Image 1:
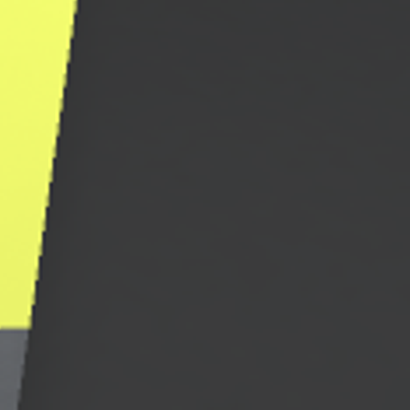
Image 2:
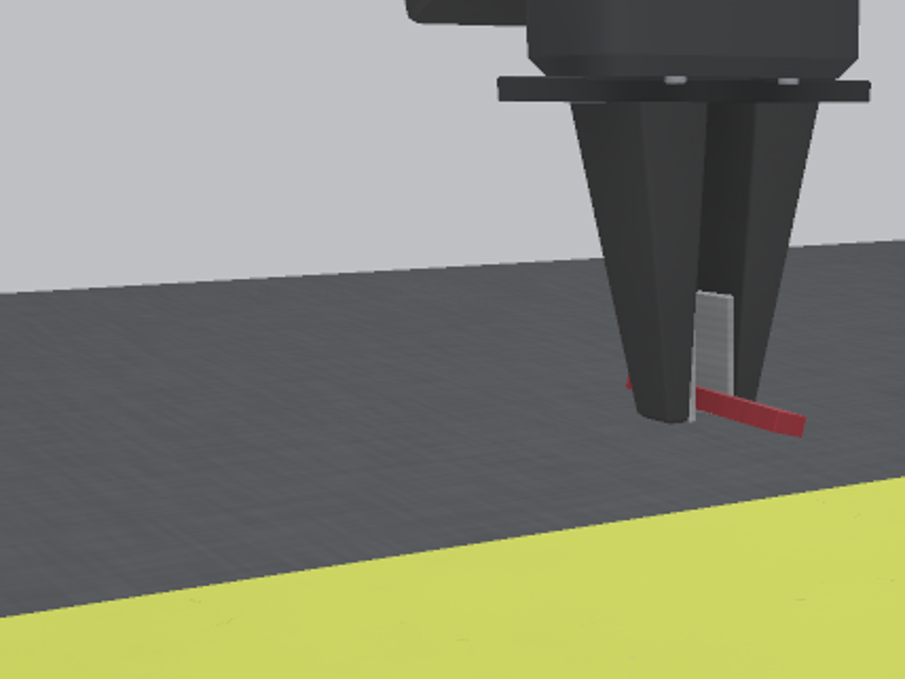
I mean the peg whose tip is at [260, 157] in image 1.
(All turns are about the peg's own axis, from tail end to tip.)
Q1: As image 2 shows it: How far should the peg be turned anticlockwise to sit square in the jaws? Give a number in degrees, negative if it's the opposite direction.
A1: 14
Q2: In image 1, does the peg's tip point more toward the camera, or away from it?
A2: away
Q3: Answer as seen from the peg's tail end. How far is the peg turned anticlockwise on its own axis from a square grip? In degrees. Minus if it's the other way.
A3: 14
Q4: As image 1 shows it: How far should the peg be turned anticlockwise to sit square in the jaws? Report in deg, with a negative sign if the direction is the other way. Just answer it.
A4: -14
